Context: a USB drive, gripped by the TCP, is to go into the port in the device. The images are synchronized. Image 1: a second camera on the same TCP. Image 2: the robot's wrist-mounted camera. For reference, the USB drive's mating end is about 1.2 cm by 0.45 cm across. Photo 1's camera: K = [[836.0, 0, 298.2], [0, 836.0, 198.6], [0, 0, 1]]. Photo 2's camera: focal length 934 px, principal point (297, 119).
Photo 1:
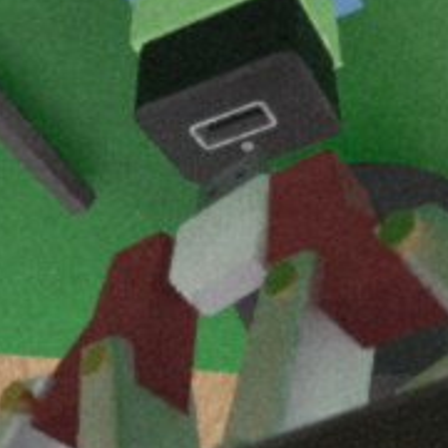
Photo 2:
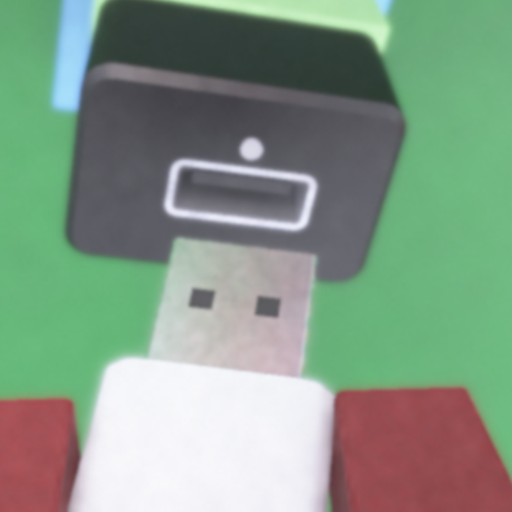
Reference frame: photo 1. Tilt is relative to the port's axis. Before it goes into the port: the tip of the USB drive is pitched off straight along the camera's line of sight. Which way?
Away from the lens

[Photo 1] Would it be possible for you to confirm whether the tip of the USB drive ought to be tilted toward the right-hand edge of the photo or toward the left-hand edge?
It ought to be tilted toward the left-hand edge.

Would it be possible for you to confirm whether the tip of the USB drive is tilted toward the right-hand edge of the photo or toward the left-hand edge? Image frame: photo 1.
It is tilted toward the right-hand edge.

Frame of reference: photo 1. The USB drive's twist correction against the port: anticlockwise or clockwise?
The twist correction is clockwise.

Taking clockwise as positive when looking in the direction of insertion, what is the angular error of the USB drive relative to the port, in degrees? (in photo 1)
-9.3°

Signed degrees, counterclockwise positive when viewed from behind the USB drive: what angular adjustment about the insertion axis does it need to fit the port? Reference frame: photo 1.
-9.3

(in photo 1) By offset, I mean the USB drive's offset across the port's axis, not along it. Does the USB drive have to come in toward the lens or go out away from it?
in

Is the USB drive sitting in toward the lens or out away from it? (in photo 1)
out
